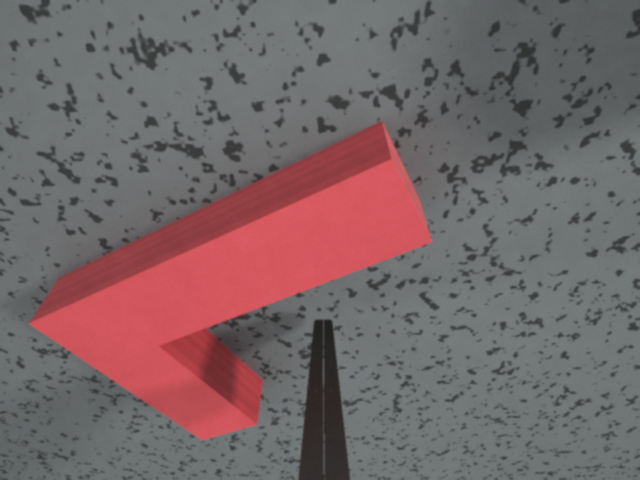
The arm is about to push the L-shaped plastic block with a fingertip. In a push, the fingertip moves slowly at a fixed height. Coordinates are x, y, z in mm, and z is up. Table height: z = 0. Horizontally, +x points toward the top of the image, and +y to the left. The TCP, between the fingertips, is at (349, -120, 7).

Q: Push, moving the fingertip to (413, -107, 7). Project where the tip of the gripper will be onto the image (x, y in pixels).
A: (266, 138)

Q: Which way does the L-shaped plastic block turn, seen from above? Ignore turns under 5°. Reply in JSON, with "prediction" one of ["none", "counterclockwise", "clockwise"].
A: {"prediction": "counterclockwise"}

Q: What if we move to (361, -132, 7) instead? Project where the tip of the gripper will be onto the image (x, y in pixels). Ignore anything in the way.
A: (365, 299)

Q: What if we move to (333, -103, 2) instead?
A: (275, 341)
